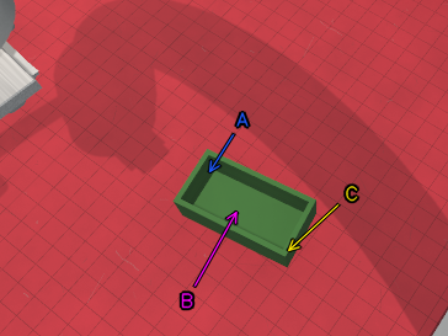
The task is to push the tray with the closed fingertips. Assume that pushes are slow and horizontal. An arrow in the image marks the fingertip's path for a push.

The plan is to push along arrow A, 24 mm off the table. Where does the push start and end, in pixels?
From (233, 134) to (209, 171)

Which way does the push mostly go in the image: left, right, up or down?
down

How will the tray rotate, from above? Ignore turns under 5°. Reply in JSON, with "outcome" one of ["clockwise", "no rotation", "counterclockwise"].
{"outcome": "counterclockwise"}
